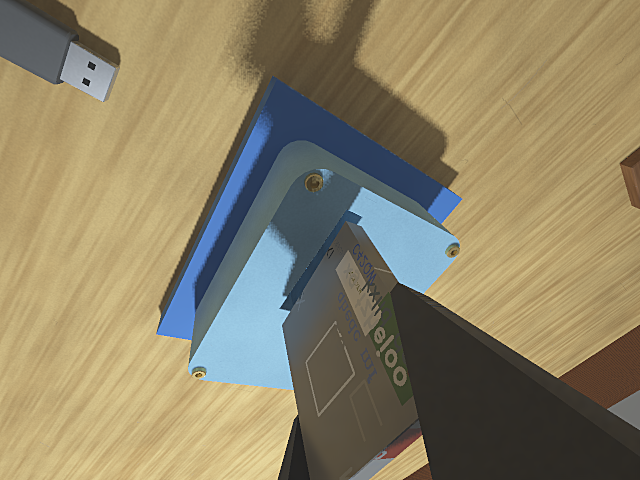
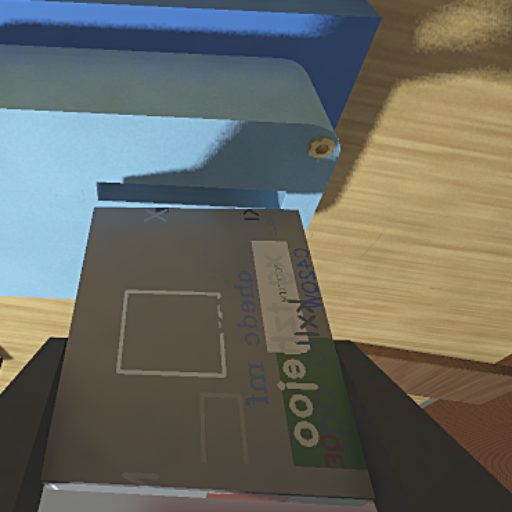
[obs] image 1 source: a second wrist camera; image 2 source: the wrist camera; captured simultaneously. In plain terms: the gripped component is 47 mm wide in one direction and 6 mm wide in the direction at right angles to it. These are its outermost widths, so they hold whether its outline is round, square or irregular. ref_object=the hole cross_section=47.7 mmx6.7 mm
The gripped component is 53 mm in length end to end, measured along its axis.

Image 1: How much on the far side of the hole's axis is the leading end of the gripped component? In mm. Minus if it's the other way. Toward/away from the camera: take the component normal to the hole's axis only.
-2.1
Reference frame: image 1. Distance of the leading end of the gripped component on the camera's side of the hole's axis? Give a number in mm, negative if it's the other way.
2.1
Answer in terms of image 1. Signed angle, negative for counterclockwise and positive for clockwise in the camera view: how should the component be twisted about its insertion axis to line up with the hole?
4.1°
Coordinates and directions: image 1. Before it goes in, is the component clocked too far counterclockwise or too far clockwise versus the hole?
counterclockwise
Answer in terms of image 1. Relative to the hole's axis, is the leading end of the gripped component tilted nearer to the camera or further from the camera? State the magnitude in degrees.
nearer, 1.5 degrees
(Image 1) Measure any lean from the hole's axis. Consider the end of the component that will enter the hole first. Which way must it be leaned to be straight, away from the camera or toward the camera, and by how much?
Away from the camera, 1.5°
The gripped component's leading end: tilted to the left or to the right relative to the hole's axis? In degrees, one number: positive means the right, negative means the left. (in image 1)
-0.4
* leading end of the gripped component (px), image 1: (318, 279)
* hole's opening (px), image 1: (318, 265)
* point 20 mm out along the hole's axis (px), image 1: (332, 305)
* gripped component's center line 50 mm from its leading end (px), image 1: (376, 443)
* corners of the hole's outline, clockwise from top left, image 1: (346, 209), (362, 217), (294, 312), (279, 308)
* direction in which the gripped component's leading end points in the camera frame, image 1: [-0.24, -0.57, 0.79]
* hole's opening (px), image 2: (190, 196)
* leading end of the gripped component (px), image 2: (194, 215)
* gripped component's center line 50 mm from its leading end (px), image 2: (201, 469)
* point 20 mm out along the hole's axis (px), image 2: (193, 261)
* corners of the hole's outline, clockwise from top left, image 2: (97, 182), (287, 191), (280, 209), (98, 200)
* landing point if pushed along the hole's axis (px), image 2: (192, 189)
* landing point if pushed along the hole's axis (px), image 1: (312, 263)
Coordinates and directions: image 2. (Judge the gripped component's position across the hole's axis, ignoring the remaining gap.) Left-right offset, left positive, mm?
-0.6 mm
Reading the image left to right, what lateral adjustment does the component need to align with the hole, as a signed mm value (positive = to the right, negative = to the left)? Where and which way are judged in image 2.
-0.6 mm
